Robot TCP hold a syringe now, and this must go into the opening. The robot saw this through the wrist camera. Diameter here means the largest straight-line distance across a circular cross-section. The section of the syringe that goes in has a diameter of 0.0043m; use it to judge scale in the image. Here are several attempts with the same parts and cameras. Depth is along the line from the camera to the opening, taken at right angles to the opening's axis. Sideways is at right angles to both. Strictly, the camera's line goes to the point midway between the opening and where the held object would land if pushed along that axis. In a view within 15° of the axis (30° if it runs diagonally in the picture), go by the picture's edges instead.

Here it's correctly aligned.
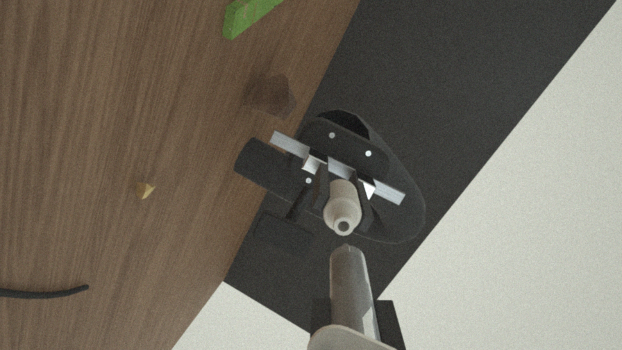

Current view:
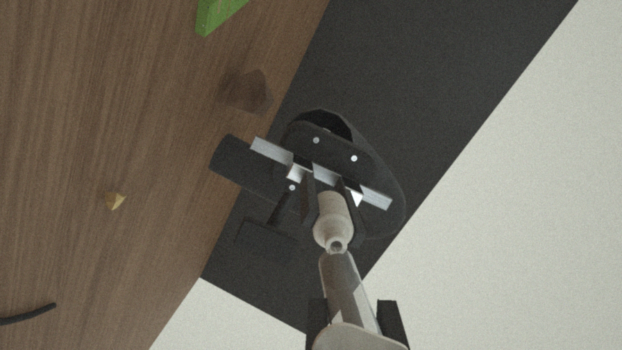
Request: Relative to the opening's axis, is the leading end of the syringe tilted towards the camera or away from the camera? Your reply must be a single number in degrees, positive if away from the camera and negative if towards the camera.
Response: +3.3
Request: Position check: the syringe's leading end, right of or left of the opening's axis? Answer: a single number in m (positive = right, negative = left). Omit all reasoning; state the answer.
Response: -0.0024

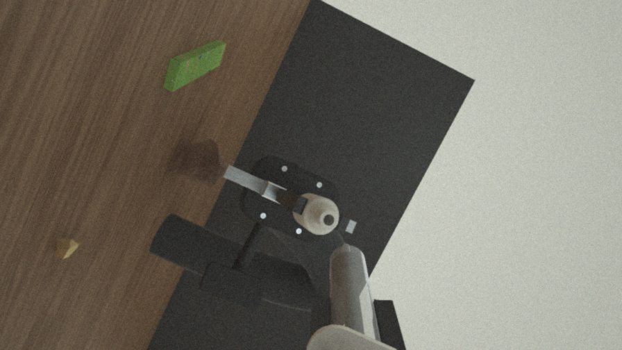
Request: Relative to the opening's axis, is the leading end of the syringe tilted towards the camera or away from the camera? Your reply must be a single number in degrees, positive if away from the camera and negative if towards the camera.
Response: +5.4
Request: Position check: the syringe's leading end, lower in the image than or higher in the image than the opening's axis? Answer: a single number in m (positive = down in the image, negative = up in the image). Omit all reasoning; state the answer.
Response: +0.0076

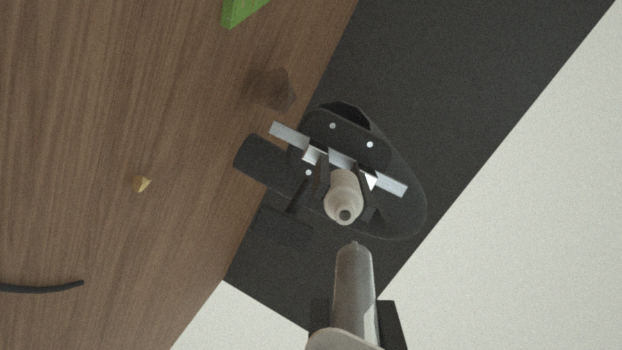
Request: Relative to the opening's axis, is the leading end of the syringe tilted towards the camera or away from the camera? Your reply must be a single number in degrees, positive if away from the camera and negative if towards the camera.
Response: -1.6
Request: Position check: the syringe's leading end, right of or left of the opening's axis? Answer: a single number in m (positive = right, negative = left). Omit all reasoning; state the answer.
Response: +0.0025

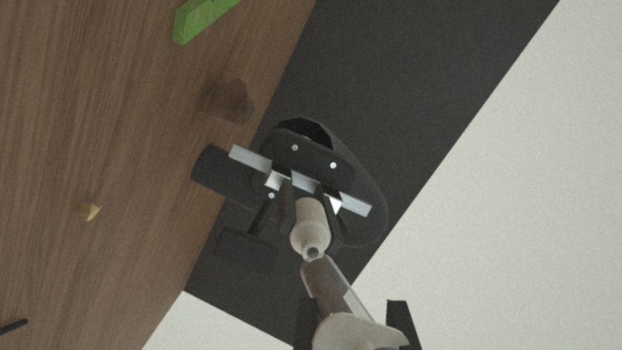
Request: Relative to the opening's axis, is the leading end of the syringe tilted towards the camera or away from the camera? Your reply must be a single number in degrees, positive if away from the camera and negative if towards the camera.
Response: +6.5
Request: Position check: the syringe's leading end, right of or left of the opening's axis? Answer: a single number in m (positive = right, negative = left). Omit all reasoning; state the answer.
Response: -0.0013

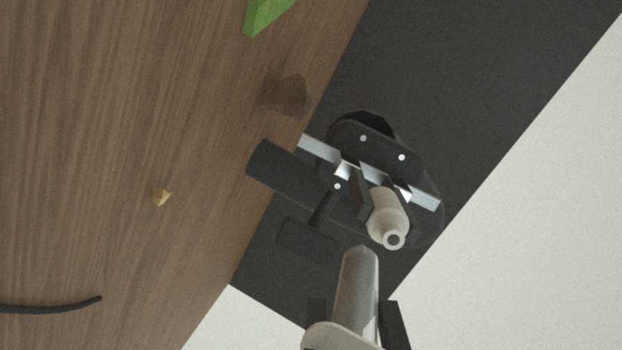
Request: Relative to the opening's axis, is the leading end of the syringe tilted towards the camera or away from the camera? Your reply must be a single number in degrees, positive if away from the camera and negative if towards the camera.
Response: +2.4
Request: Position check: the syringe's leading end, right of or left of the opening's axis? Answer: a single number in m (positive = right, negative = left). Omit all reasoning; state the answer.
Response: -0.0159

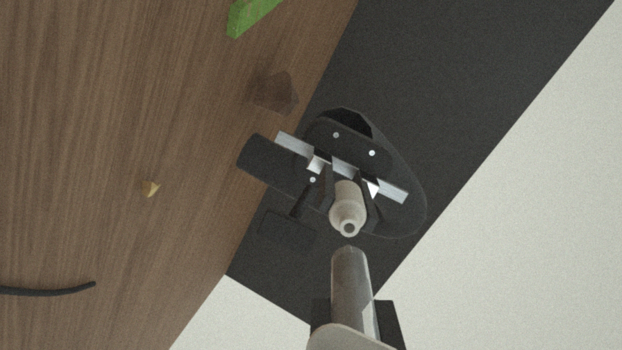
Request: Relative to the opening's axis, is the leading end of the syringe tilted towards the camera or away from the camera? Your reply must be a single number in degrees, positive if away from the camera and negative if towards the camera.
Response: +1.8
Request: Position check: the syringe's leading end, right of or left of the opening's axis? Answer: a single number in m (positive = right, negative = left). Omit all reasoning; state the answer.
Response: -0.0020

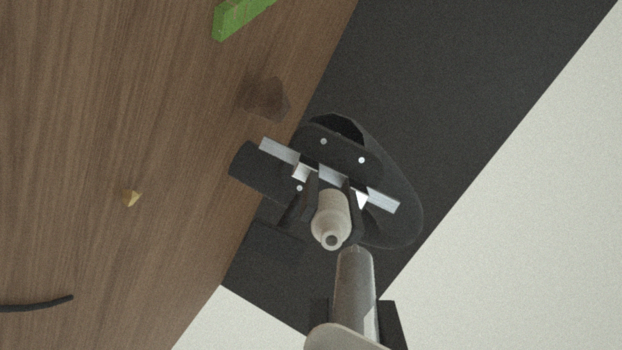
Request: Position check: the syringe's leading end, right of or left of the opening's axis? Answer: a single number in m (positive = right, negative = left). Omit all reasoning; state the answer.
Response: +0.0115
